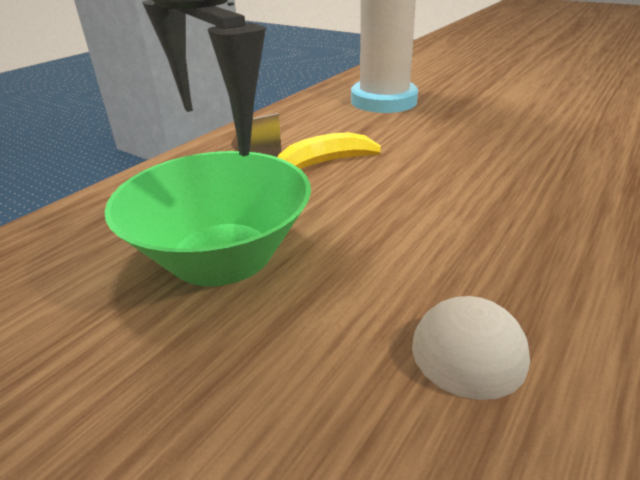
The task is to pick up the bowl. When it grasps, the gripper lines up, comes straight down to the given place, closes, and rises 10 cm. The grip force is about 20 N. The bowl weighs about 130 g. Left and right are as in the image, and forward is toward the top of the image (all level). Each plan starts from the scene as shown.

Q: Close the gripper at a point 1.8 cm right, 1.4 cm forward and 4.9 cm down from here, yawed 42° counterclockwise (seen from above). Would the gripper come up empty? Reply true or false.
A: true

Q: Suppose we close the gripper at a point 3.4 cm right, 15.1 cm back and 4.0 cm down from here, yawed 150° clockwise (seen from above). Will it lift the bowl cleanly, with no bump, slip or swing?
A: No

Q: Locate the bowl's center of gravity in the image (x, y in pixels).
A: [217, 228]

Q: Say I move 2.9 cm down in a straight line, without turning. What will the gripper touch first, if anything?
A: Nothing
